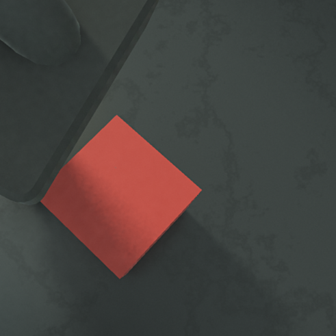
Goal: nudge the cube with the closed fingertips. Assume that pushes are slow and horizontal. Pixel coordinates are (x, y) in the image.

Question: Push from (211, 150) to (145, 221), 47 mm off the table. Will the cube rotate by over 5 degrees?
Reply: Yes.
